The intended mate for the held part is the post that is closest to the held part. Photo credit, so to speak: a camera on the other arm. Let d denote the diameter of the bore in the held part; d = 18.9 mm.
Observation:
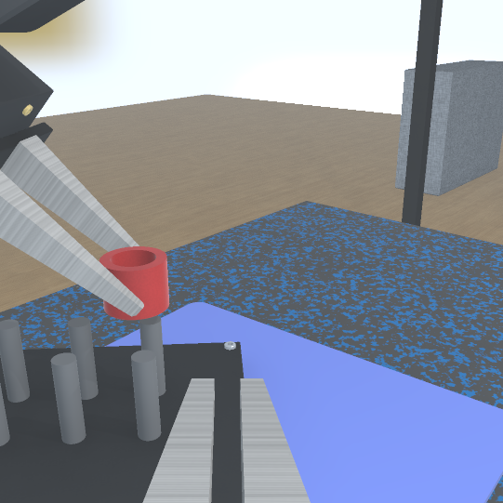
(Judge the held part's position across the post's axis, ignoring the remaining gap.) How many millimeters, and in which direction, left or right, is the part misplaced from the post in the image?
5 mm, left
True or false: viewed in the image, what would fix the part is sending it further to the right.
True
